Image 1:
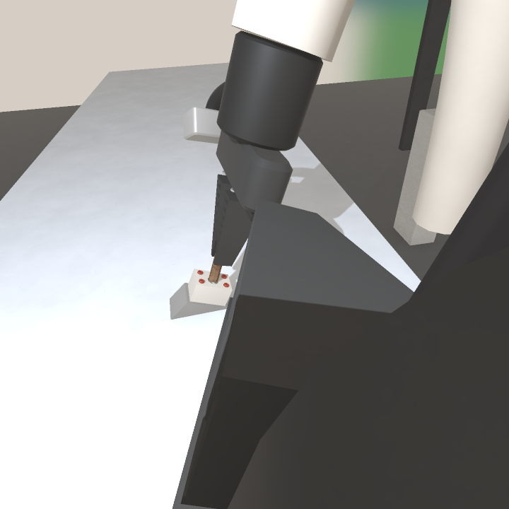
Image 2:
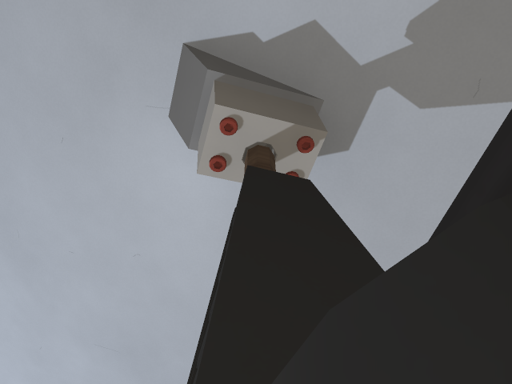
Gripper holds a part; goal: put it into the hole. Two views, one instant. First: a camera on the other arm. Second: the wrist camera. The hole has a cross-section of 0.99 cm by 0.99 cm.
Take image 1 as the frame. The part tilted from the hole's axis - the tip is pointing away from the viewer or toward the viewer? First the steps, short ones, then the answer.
If it were straight, the part would be seen about 55° from end-on
It's seen about 53° from end-on
Its back end leans 55 - 53 = 2° toward the viewer, so its tip points away from the viewer
Final answer: Away
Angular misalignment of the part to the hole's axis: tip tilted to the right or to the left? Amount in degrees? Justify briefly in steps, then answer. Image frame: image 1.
Tip at (213, 279)
10 mm back along its center line: (215, 271)
If it were straight, that would be at (216, 271)
The difference has a component of 1.1 px to the left
At about 1.06 px/mm, that's 1.1 / 1.06 = 1.0 mm
Its back end leans asin(1.0 / 10) = 6° that way, so its tip points to the right
Final answer: Right, 6 degrees
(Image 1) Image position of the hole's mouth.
(213, 280)
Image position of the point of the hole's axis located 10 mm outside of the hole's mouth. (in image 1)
(216, 272)
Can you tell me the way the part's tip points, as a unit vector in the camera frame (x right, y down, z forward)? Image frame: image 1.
[-0.27, 0.82, 0.51]
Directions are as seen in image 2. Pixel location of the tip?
(259, 157)
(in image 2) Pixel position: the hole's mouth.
(259, 157)
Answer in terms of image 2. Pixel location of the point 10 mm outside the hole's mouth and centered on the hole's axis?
(263, 174)
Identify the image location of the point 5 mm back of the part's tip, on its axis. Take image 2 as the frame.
(259, 164)
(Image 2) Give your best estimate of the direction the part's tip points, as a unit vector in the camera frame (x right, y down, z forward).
[0.01, -0.52, 0.85]
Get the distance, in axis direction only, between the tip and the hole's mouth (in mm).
0.6 mm
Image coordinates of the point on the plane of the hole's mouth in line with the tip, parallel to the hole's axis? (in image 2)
(259, 156)
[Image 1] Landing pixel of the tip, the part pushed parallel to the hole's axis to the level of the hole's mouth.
(213, 280)
